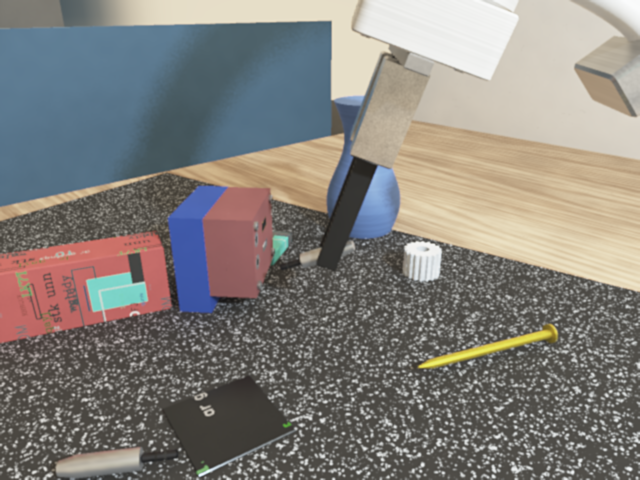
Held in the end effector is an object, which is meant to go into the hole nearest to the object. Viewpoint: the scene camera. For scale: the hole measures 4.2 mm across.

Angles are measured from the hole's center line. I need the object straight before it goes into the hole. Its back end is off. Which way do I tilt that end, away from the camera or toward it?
Away from the camera.
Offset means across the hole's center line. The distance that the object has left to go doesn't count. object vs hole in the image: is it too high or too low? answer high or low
low
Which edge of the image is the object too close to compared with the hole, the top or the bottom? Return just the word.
bottom
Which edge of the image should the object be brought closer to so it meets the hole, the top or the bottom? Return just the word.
top
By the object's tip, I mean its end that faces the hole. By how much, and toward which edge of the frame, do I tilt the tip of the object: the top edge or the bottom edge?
18° toward the top edge
